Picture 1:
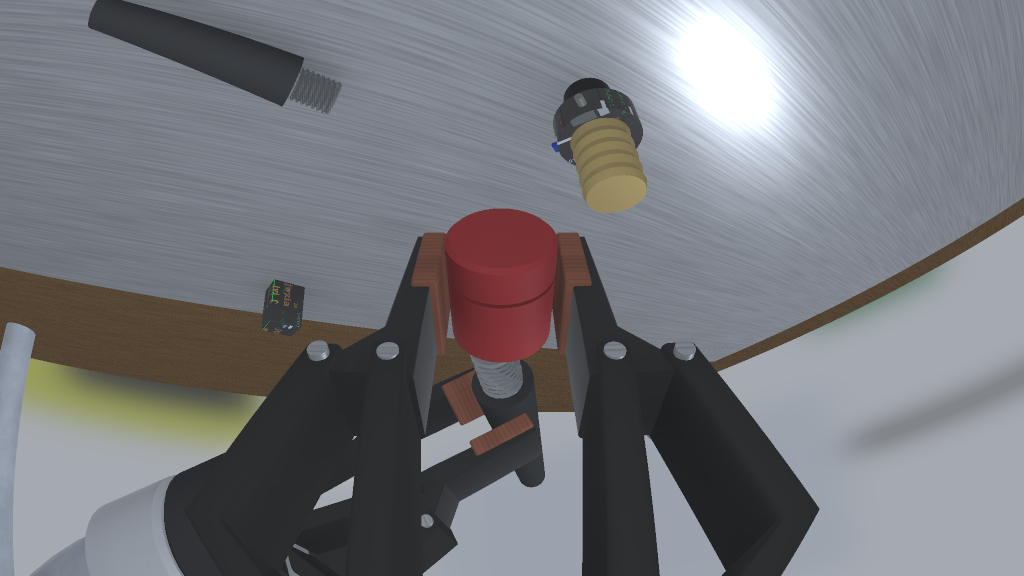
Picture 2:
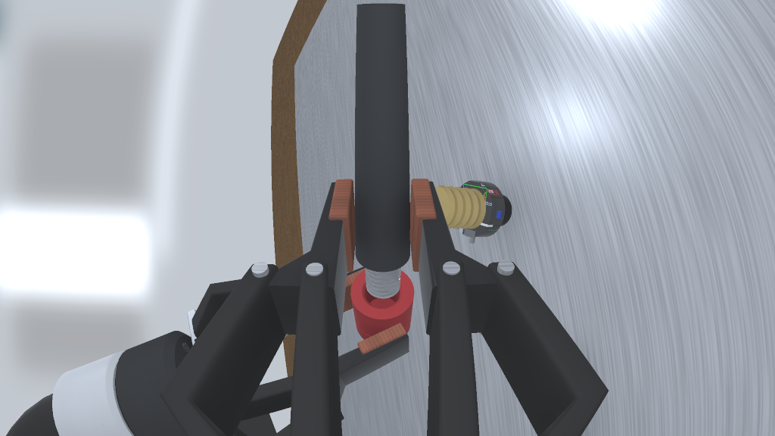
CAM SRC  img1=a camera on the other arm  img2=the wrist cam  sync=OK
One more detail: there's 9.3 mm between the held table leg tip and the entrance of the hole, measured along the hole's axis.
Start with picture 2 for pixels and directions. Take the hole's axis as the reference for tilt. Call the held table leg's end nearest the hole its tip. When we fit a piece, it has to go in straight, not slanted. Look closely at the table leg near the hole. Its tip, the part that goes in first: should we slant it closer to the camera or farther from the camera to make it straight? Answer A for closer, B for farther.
B
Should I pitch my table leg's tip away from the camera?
Yes.
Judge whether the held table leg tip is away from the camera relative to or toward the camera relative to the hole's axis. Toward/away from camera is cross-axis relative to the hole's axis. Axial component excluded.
Toward
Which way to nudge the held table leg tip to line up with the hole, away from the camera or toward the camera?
Away
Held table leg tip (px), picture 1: (492, 347)
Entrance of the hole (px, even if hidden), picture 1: (501, 325)
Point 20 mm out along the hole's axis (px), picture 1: (501, 365)
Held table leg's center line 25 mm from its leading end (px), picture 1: (504, 386)
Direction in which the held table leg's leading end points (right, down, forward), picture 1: [-0.15, -0.69, -0.71]
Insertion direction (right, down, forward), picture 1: [0.01, -0.76, -0.65]
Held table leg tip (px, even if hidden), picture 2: (383, 286)
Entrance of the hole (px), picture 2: (382, 291)
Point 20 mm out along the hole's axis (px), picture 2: (381, 267)
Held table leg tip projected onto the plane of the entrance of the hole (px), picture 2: (383, 296)
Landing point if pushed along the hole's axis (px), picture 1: (491, 327)
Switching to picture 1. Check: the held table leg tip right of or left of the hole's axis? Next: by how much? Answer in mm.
3 mm left
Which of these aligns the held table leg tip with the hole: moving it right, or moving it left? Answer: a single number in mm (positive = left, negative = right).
-3
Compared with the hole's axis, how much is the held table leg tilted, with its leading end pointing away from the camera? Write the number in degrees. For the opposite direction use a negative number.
-5
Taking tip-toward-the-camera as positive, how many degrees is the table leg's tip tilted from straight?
5 degrees
